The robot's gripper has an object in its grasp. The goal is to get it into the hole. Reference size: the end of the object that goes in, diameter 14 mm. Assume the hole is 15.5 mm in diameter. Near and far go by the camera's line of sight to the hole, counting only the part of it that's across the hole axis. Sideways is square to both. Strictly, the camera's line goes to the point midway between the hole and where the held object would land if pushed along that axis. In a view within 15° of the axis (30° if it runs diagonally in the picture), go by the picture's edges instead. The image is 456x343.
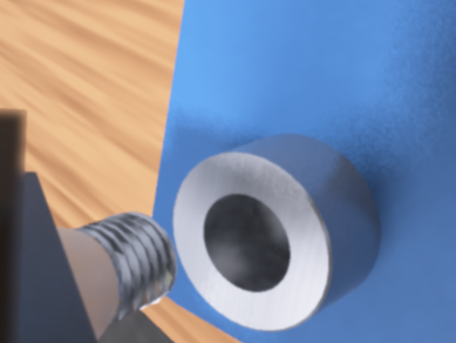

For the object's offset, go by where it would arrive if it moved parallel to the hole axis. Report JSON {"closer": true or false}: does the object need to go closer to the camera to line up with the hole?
{"closer": true}
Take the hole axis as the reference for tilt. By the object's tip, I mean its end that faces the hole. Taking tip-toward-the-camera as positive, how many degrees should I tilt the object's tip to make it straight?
5.3 degrees
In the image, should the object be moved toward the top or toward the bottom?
Bottom
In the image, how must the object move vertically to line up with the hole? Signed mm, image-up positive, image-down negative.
-4.7 mm
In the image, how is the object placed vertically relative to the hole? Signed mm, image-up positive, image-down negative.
+4.7 mm
